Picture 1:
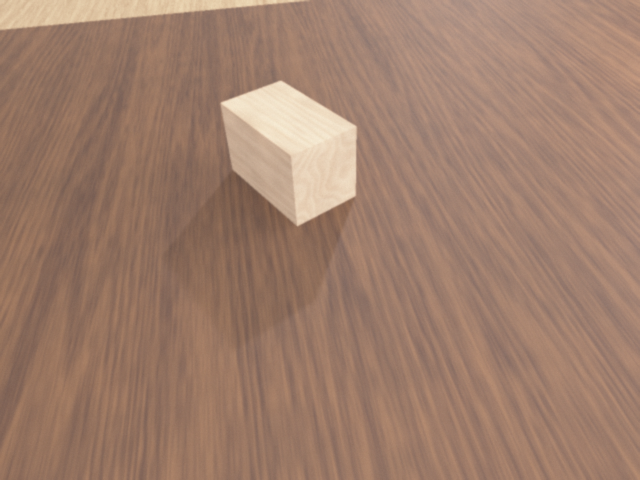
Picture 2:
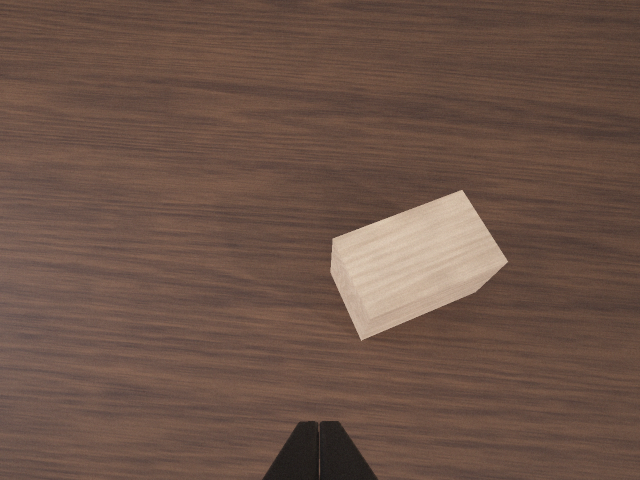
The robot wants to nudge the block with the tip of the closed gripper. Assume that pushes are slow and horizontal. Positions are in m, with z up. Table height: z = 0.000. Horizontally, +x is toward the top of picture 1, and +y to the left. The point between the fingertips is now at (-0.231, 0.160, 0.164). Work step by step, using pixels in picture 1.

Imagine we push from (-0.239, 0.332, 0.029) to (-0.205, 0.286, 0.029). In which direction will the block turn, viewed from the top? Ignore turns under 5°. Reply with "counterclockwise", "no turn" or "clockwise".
Center of mass: (288, 149)
Path: (212, 187) to (278, 158)
Looking along the push, its line passes 0.002 m right of the center of mass.
That leaves almost no lever to turn it.
Answer: no turn
